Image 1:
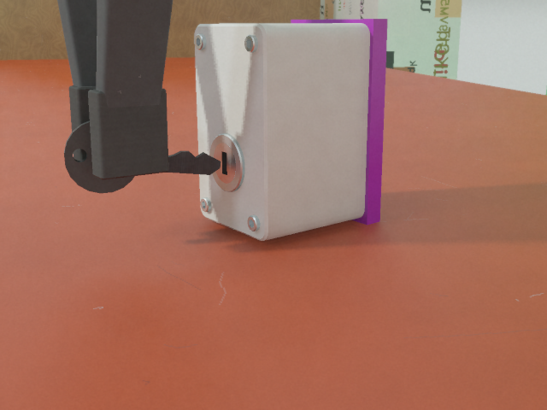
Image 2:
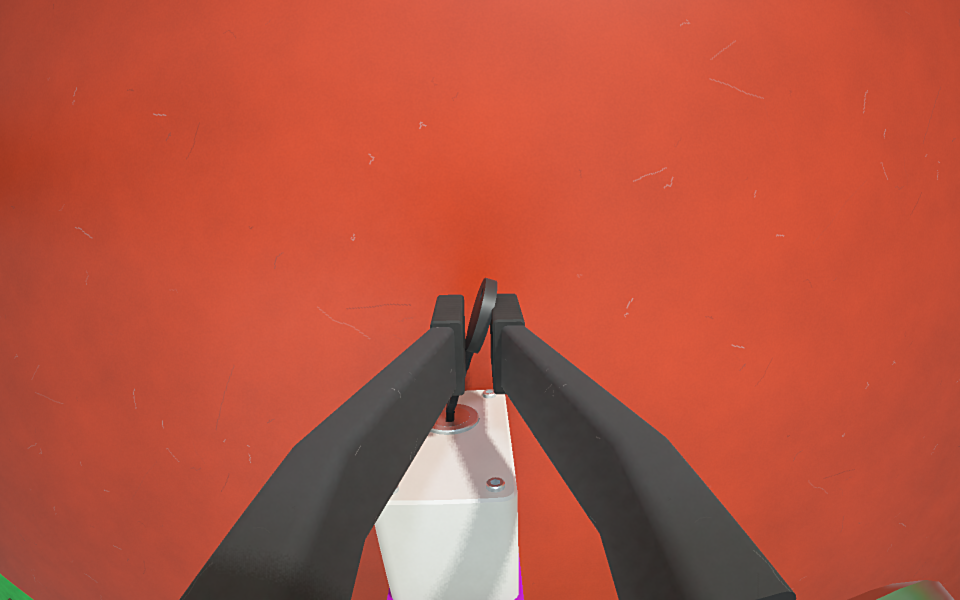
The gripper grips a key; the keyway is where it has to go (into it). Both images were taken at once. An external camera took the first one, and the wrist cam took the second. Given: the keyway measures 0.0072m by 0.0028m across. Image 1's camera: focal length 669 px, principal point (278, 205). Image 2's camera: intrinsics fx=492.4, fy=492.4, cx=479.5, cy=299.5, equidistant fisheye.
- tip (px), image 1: (219, 164)
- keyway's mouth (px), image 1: (224, 163)
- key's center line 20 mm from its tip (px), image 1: (155, 159)
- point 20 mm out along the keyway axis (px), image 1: (167, 171)
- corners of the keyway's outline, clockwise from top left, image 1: (221, 151), (226, 152), (227, 175), (222, 173)
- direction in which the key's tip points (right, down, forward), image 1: [0.94, 0.05, 0.33]
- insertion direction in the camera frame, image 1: [0.79, -0.16, 0.59]
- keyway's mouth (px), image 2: (450, 416)
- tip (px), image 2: (449, 411)
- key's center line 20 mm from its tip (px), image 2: (466, 360)
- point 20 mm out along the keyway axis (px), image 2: (445, 359)
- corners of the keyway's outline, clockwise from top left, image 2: (446, 411), (454, 411), (454, 421), (445, 422)
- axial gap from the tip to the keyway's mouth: 1.9 mm
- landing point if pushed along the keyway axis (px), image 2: (449, 416)
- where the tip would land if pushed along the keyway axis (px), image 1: (224, 163)

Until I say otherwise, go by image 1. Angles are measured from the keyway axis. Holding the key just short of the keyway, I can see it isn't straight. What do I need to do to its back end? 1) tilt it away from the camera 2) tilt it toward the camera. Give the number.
2

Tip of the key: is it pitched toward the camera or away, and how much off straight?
Toward, 17°

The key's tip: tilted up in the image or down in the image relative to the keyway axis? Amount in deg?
12 degrees down

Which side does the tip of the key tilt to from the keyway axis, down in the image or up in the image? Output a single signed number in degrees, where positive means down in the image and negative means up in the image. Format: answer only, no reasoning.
12

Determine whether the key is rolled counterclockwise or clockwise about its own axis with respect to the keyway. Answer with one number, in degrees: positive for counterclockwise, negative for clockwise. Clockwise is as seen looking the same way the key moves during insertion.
0

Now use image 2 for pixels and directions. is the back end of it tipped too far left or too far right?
right
